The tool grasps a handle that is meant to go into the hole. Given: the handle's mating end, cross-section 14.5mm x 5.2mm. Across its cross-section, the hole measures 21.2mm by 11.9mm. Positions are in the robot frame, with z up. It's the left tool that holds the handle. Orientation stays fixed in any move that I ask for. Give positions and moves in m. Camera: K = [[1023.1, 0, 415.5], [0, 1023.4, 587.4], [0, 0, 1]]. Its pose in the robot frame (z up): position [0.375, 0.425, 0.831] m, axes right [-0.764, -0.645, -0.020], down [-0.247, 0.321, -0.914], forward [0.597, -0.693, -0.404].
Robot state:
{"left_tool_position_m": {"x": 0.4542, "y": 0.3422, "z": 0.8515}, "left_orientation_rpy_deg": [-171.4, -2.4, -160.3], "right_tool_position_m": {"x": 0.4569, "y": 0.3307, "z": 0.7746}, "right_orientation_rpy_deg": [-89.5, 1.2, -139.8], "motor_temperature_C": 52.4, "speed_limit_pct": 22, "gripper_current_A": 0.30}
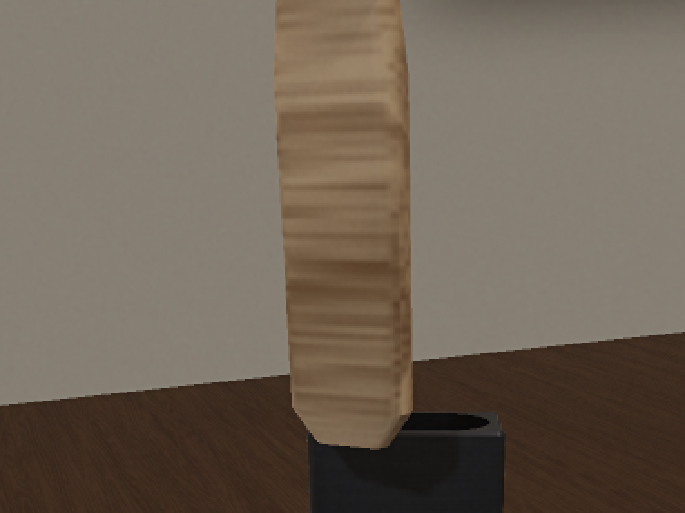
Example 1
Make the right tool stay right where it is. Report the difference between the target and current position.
{"x": 0.0000, "y": 0.0000, "z": 0.0000}
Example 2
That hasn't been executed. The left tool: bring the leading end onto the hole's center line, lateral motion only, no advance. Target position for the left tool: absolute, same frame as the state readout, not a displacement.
{"x": 0.4589, "y": 0.3273, "z": 0.8503}
